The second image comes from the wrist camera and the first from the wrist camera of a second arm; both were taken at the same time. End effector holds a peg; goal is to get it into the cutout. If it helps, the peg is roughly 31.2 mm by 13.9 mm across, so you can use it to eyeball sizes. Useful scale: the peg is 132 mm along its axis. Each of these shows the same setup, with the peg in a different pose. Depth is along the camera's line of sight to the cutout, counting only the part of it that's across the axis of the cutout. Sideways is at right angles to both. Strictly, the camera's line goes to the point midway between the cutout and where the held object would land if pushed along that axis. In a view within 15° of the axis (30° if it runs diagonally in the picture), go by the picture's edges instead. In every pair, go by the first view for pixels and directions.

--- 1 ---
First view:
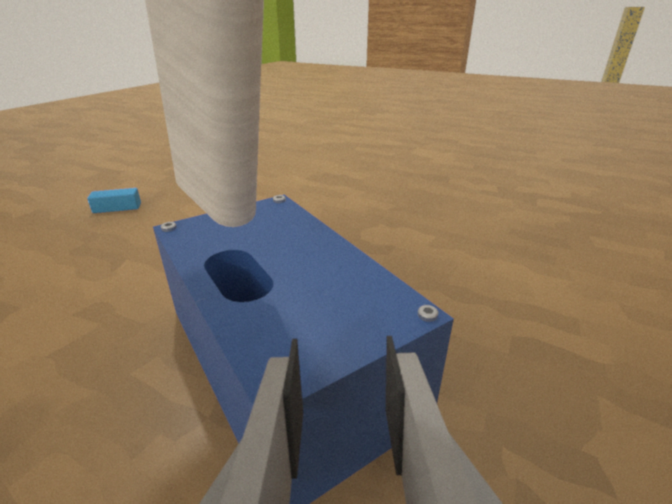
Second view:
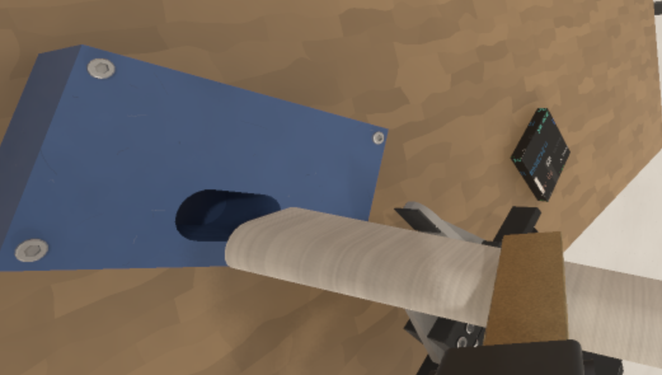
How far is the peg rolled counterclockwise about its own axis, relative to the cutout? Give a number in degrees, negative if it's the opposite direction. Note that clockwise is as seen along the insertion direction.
+15

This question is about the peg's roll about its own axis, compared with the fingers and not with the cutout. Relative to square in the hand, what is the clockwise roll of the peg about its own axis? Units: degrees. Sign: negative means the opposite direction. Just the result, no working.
+13

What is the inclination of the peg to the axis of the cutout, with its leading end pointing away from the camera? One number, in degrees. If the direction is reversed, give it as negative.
+22

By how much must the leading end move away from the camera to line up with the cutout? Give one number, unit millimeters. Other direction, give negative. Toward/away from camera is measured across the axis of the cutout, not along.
-2

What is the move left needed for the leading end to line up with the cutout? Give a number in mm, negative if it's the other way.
-3

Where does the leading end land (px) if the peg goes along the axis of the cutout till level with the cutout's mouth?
[228, 272]

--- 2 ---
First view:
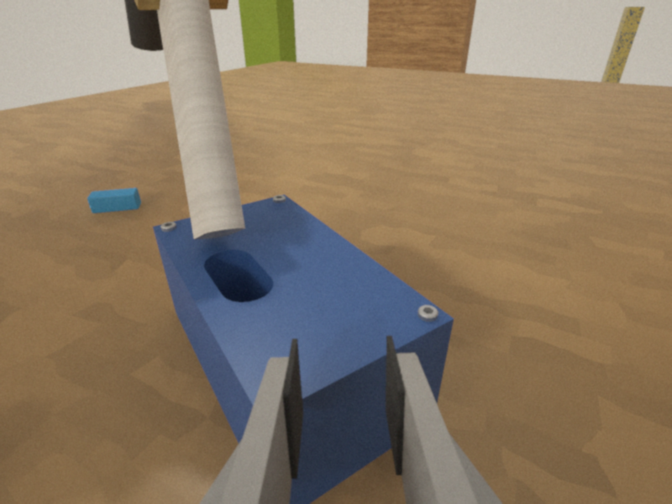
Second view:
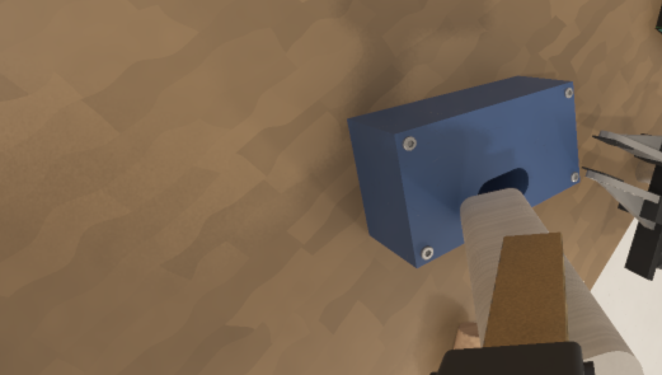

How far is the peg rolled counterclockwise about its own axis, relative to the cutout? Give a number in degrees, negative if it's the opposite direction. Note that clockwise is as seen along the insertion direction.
0

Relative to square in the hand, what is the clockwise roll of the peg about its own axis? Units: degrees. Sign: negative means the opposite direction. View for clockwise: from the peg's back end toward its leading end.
-2

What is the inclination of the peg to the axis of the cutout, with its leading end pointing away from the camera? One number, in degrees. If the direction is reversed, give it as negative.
-32

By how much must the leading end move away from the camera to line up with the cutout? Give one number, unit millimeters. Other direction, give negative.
-14

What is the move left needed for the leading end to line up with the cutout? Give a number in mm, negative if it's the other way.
-4

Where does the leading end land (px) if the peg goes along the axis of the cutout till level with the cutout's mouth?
[222, 254]

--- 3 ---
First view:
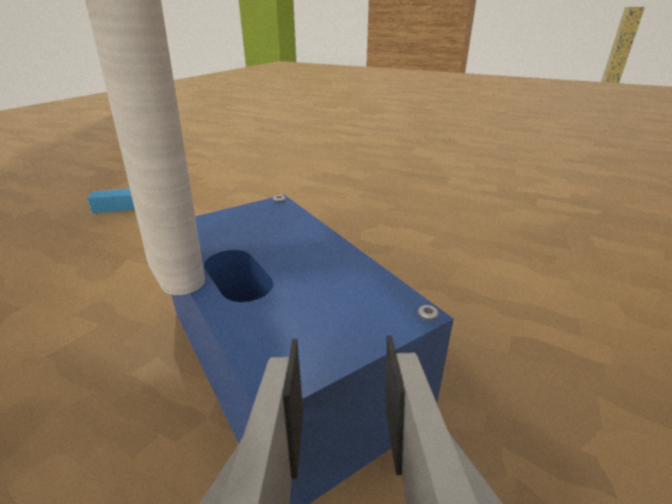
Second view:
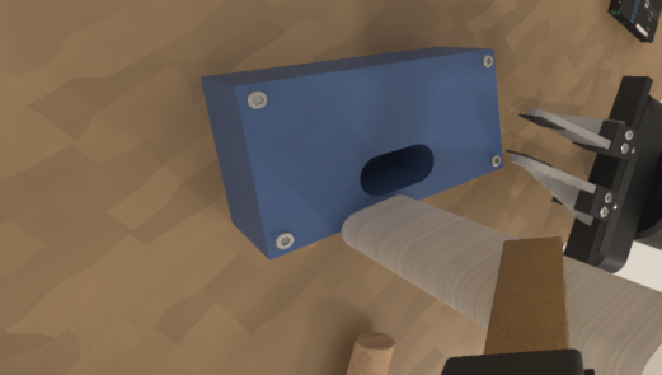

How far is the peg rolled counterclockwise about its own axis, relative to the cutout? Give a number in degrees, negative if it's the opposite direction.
+2

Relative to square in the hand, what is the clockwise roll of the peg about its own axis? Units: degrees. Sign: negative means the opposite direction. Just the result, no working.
0

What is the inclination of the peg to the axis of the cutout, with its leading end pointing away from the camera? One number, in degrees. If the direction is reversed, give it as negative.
0

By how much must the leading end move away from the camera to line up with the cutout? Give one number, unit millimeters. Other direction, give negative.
-9

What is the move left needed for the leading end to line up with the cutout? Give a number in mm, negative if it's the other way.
-20

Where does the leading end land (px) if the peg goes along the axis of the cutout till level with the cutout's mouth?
[176, 272]

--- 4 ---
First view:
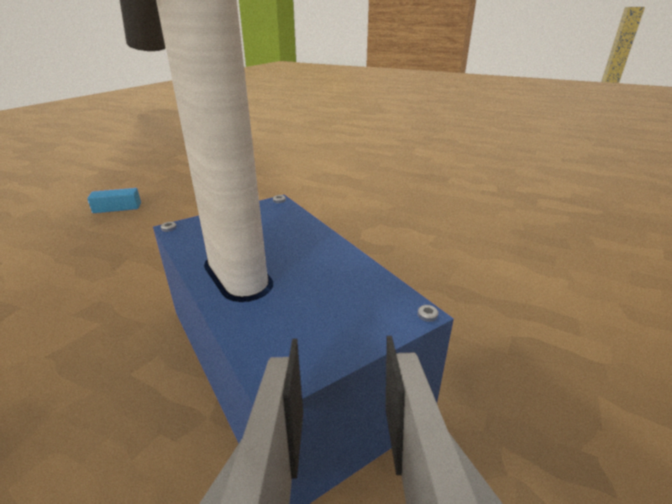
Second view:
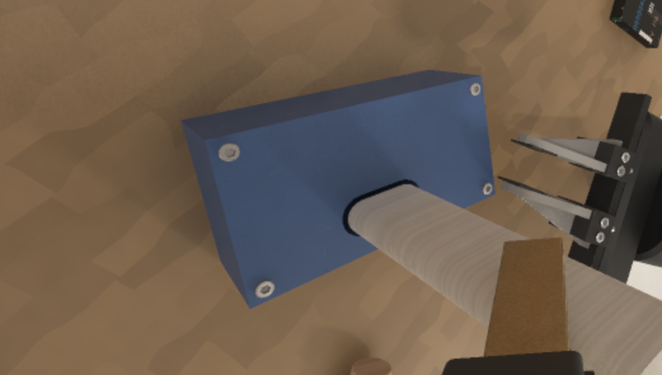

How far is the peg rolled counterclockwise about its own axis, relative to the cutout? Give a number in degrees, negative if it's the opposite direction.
0

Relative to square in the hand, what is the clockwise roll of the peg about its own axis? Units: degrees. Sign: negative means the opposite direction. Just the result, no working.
0

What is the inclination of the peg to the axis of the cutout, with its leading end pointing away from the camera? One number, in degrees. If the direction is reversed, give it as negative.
0

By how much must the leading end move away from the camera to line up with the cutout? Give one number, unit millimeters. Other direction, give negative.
0

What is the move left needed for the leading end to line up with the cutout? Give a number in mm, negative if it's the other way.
0

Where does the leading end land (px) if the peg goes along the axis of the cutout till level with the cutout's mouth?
[237, 273]

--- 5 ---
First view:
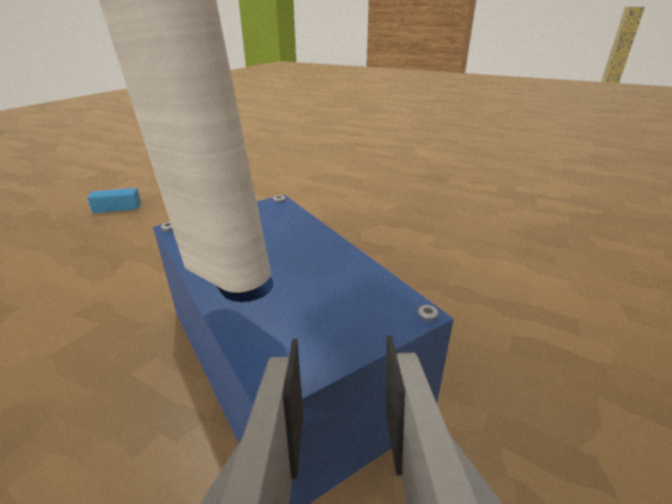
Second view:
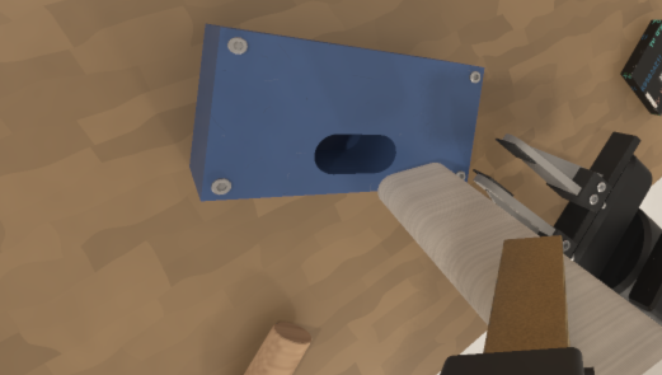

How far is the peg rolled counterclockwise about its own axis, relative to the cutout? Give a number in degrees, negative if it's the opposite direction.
+16

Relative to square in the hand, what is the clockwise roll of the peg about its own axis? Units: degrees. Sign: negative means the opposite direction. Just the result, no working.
+1

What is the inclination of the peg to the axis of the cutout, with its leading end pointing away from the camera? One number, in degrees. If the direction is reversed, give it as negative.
-3

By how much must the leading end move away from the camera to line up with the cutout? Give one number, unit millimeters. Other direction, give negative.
+21

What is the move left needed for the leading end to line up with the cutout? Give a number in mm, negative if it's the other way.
-3

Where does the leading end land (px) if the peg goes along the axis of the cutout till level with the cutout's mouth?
[233, 313]
